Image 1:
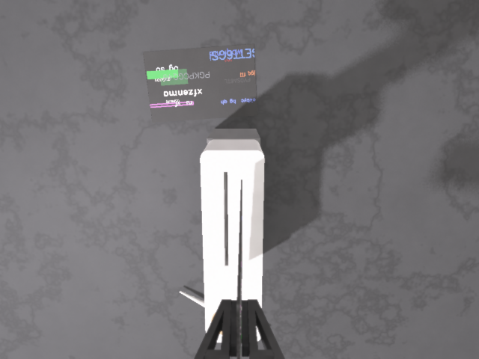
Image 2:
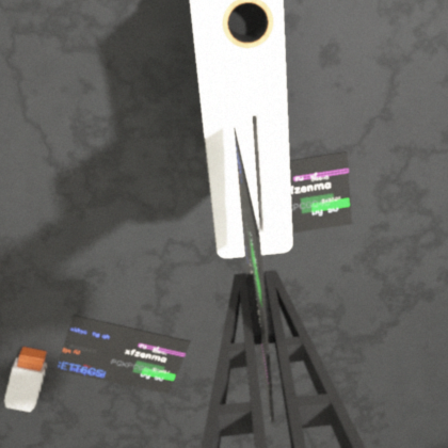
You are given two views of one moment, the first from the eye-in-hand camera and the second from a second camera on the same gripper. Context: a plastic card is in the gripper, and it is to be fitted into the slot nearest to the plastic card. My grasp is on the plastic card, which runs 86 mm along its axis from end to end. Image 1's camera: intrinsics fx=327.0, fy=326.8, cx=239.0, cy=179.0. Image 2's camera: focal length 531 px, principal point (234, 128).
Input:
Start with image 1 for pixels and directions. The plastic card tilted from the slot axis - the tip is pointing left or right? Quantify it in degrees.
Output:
0.7 deg right

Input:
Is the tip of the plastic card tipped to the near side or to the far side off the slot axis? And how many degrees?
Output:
5.7 deg to the near side

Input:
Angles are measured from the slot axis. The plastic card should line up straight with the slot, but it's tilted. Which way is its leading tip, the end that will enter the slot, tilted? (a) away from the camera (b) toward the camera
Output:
b

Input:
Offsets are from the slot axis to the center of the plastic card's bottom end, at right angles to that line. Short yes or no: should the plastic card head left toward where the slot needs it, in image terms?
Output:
Yes

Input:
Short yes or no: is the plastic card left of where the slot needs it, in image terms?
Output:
No
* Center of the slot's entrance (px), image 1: (226, 220)
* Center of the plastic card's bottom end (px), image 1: (241, 228)
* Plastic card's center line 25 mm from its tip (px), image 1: (241, 256)
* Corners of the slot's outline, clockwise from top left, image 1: (223, 172), (227, 172), (228, 265), (224, 265)
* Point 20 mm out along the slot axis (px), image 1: (224, 236)
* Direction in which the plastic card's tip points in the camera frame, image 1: [0.02, -0.35, 0.94]
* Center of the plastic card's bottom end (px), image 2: (239, 191)
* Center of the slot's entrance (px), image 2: (258, 177)
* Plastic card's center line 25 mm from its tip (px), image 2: (245, 220)
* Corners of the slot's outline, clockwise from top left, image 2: (251, 116), (256, 116), (264, 232), (259, 232)
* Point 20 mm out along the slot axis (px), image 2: (263, 202)
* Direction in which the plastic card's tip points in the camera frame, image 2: [-0.07, -0.29, 0.95]
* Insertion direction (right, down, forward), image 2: [-0.06, -0.39, 0.92]
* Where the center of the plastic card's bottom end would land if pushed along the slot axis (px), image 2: (238, 179)
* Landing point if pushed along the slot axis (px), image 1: (241, 220)

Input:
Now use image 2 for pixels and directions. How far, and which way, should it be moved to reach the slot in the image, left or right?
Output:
8.3 mm right
